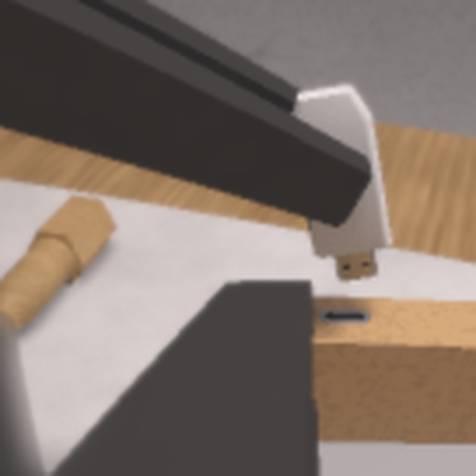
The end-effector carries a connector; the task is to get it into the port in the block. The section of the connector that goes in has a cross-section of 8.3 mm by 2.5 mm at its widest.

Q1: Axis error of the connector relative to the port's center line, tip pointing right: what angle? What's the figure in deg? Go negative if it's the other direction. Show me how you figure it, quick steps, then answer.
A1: Tip at [358, 276]
30 mm back along its center line: [332, 137]
If it were straight, that would be at [372, 136]
The difference has a component of 39.8 px left
At about 5.52 px/mm, that's 39.8 / 5.52 = 7.2 mm
Its tail end leans asin(7.2 / 30) = 14° that way, so its tip points right
So: 14
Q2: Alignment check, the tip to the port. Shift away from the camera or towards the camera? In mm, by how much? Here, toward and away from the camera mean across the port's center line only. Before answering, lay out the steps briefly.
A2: Tip at [358, 276], port at [344, 316]
Gap along the axis ≈ 10.5 mm
Pushed straight in, it lands at [354, 320]
Its miss has a component of 2.4 px towards the camera
Scale that way ≈ 2.76 px/mm
Offset = 2.4 / 2.76 = 0.9 mm
So: Away, 0.9 mm
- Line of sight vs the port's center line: 56°
